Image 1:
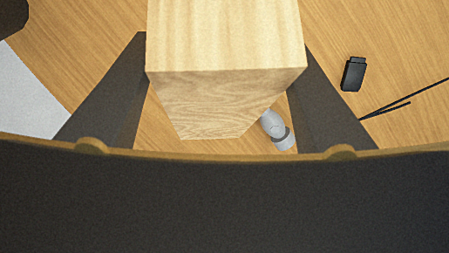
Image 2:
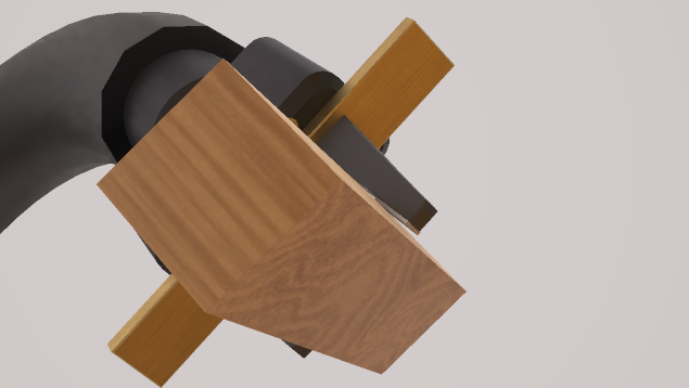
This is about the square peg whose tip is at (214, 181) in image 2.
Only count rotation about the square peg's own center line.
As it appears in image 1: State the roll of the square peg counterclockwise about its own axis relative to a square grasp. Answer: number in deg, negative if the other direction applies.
4.1

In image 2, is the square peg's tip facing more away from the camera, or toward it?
toward

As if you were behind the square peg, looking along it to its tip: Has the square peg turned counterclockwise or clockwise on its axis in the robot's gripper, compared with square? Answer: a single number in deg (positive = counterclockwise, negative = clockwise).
4.1
